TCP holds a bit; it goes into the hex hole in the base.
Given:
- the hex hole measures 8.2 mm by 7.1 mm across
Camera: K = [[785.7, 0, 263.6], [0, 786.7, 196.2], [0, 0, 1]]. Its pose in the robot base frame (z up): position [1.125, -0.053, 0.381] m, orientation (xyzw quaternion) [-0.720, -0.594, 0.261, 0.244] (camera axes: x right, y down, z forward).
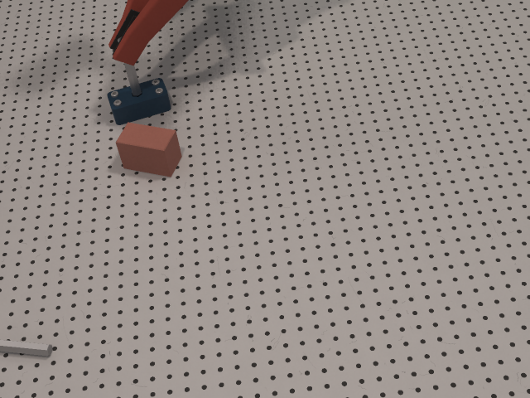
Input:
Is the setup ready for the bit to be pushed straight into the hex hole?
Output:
Yes. It's lined up and straight, so guide it straight in.
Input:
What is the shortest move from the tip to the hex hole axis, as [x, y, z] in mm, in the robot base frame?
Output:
[-0.2, 0.0, 0.0]
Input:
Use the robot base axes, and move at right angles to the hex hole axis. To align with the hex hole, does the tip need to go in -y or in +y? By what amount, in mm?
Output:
0.0 mm
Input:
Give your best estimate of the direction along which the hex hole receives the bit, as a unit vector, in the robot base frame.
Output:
[0.00, 0.00, -1.00]
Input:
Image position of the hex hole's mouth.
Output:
(136, 93)
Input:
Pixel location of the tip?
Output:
(136, 93)
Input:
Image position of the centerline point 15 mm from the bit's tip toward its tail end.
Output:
(132, 77)
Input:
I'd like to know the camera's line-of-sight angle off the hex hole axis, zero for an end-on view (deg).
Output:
51
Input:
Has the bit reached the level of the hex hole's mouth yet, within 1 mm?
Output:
yes
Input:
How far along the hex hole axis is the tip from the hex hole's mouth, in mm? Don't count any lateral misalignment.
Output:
0.2 mm
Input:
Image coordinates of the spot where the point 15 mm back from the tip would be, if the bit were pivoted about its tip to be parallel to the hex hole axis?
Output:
(132, 77)
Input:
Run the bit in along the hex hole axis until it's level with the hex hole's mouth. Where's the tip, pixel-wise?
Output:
(137, 93)
